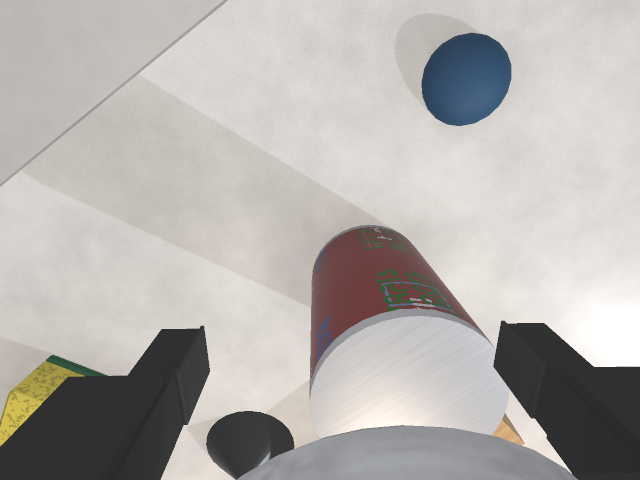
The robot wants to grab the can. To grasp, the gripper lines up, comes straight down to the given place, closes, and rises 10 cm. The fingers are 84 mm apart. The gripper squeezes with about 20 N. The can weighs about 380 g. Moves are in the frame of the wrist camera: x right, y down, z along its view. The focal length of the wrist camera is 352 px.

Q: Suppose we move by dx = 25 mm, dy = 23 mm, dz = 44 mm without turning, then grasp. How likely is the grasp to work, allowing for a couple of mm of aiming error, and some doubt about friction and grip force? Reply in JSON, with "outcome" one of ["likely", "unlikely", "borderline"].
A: {"outcome": "likely"}

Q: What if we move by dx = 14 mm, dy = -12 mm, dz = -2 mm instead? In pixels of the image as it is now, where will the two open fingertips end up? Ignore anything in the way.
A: (256, 309) and (549, 304)

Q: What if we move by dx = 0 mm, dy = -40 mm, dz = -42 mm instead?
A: (129, 188) and (616, 182)
